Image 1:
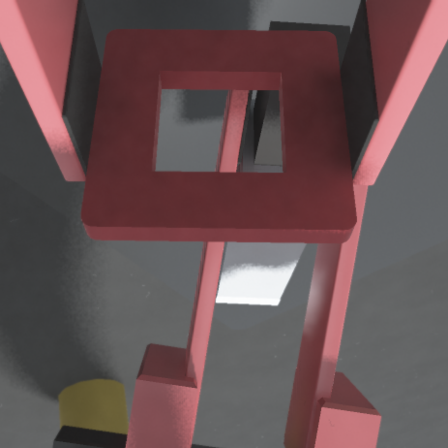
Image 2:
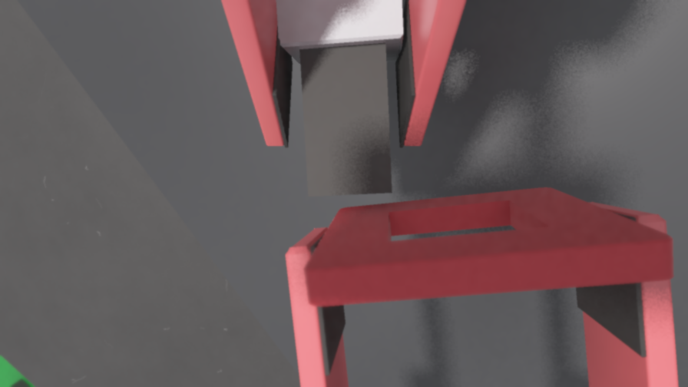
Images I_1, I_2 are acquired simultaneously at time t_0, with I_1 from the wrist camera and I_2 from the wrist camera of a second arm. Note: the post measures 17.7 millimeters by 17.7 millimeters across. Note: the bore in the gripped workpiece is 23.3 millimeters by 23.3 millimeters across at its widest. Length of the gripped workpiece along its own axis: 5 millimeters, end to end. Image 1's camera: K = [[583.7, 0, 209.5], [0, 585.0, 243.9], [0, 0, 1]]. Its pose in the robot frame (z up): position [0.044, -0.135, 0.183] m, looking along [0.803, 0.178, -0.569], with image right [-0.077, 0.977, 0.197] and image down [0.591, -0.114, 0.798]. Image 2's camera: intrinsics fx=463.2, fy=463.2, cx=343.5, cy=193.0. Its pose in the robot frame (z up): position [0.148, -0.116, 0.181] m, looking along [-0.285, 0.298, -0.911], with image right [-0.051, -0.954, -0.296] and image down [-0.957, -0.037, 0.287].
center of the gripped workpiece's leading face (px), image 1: (219, 136)
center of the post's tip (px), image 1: (312, 54)
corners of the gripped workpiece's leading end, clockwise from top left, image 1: (111, 47), (331, 49), (352, 244), (84, 240)
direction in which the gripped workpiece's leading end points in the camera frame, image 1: [0.01, 0.47, 0.88]
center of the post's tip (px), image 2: (353, 191)
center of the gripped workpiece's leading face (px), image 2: (456, 218)
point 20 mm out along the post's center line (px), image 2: (357, 277)
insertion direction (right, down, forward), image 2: [-0.05, -1.00, -0.08]
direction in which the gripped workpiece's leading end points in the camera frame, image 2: [-0.12, -0.98, -0.14]
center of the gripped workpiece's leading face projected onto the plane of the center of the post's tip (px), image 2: (455, 198)
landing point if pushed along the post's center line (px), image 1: (218, 146)
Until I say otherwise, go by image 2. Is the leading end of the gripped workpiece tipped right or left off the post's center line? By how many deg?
left, 3°
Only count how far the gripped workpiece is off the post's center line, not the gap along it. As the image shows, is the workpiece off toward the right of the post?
Yes
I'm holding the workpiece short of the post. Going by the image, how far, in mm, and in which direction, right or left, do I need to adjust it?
19.9 mm, left
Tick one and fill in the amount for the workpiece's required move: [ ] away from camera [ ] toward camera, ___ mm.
Away from camera, 24.5 mm
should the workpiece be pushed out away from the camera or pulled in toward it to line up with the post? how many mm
pushed out away from the camera, 24.5 mm
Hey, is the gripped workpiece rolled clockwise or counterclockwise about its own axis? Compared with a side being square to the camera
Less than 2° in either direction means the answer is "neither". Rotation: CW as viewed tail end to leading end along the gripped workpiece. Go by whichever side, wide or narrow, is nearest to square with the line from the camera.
clockwise
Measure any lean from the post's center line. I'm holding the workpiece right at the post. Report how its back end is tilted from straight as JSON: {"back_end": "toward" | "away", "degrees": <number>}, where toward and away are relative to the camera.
{"back_end": "away", "degrees": 3}
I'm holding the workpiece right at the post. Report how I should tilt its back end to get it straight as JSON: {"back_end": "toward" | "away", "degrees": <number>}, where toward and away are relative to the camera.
{"back_end": "toward", "degrees": 3}
